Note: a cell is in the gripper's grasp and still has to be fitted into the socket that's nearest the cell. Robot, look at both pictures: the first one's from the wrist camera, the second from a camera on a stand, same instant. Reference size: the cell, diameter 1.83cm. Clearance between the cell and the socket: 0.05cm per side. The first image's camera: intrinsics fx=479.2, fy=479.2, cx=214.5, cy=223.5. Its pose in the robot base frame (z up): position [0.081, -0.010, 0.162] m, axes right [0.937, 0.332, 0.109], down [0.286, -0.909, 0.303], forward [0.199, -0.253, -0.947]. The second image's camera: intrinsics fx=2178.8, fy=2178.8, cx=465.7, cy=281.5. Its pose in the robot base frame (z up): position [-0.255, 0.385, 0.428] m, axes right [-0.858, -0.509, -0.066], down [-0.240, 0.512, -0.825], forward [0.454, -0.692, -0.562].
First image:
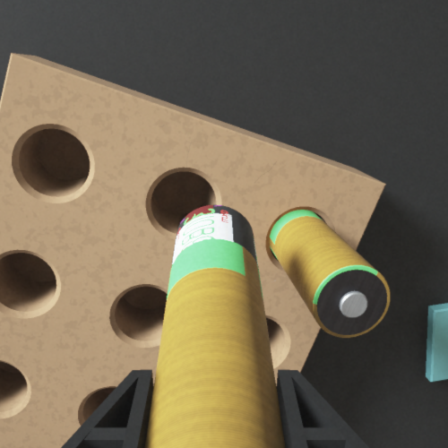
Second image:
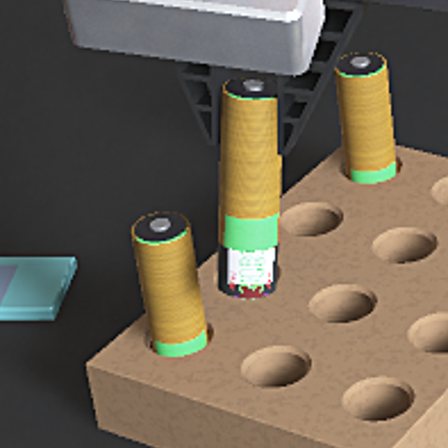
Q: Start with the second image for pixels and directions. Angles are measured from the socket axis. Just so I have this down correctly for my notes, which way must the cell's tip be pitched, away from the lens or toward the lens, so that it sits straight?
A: Away
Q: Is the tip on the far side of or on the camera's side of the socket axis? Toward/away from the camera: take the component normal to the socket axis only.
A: Far side
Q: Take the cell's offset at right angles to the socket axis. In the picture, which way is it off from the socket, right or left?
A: left
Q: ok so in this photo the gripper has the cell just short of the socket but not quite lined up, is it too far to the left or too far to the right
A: too far to the left
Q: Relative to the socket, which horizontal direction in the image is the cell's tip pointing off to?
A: Left
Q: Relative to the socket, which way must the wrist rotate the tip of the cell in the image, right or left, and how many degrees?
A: Right, 9 degrees
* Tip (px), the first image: (215, 239)
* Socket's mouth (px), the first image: (184, 204)
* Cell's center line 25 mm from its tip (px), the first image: (215, 303)
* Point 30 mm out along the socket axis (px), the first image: (190, 238)
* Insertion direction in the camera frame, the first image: [-0.11, -0.30, 0.95]
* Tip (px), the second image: (246, 286)
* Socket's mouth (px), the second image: (276, 366)
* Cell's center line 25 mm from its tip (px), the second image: (249, 211)
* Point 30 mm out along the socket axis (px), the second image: (264, 287)
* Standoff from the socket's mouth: 30 mm
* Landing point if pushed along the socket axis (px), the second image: (258, 364)
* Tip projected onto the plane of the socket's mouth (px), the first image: (204, 205)
